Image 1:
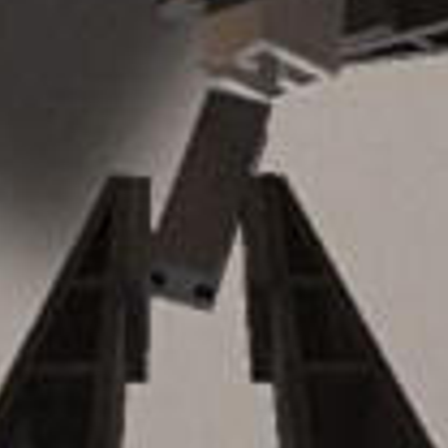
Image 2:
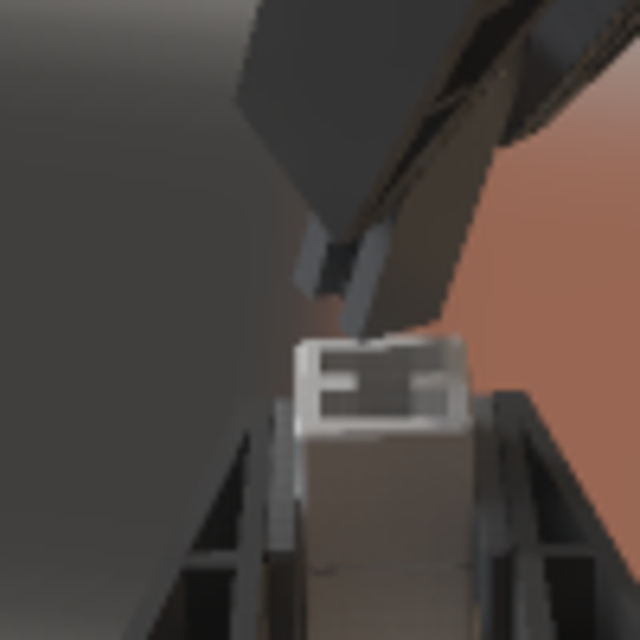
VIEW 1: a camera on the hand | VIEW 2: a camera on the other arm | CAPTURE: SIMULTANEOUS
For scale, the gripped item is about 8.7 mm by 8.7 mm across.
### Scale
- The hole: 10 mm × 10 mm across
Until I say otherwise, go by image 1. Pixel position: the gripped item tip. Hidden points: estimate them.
[238, 114]

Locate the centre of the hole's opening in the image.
[267, 75]

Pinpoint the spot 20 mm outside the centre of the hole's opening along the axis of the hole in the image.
[253, 219]

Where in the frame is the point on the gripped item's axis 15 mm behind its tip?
[207, 204]

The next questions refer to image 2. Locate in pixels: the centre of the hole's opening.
[383, 381]

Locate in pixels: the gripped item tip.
[365, 301]

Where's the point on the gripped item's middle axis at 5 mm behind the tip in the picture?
[381, 251]

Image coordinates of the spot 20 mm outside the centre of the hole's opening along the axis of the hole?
[376, 156]

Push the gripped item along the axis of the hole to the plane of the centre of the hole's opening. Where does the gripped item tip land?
[366, 335]

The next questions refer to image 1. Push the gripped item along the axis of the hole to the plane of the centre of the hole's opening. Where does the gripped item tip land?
[240, 93]

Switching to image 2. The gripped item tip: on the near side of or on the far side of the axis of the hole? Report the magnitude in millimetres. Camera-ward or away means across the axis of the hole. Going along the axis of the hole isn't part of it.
6.9 mm to the far side

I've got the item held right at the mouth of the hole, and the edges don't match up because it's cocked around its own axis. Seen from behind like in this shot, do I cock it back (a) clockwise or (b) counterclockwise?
a

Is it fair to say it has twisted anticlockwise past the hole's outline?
Yes

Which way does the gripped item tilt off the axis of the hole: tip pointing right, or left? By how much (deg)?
16° left

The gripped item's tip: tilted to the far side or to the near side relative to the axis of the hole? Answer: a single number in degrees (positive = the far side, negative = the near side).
+3
